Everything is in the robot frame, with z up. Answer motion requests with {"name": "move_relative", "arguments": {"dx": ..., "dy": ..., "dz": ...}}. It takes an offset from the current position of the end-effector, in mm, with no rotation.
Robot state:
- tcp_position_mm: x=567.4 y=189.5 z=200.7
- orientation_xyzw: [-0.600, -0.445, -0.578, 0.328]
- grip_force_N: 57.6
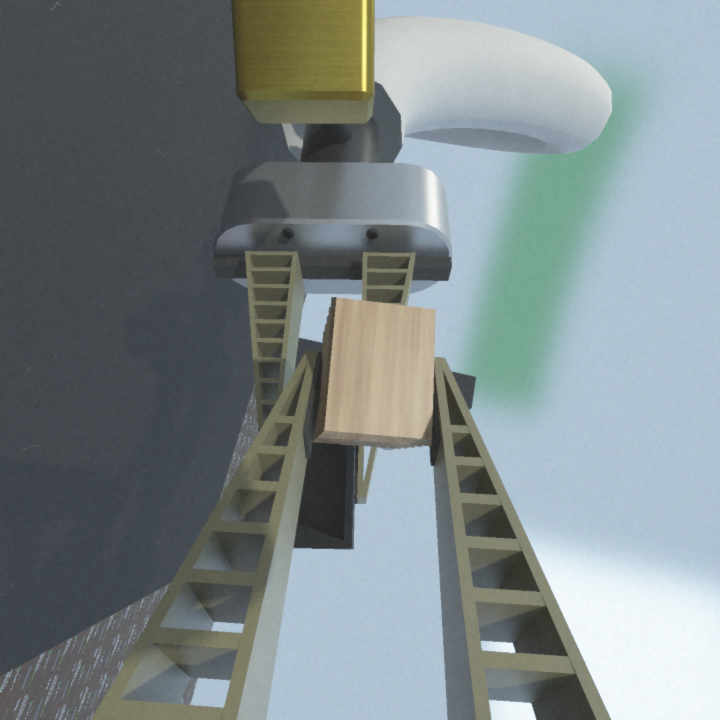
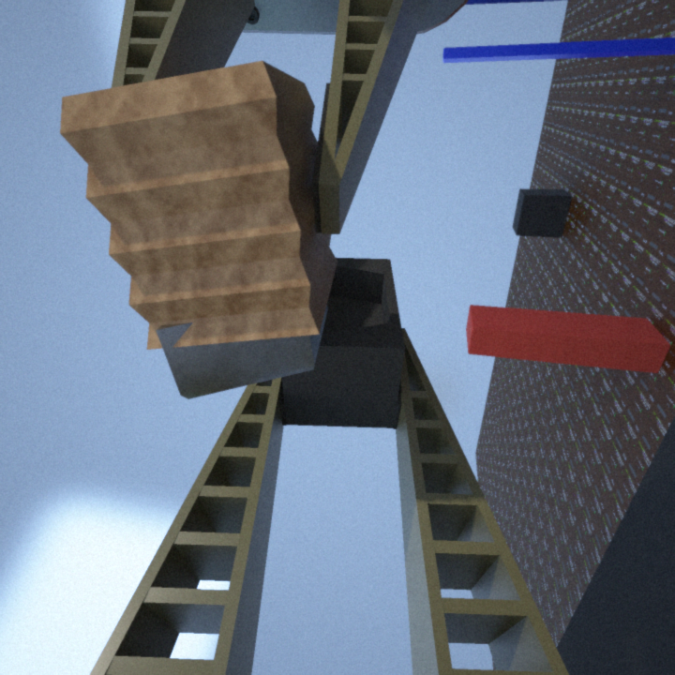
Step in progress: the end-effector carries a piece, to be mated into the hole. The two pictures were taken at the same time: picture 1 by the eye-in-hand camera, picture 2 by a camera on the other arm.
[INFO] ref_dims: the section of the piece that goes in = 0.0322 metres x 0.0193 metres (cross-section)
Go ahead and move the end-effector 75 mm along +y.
{"name": "move_relative", "arguments": {"dx": 0.0, "dy": 75.0, "dz": 0.0}}
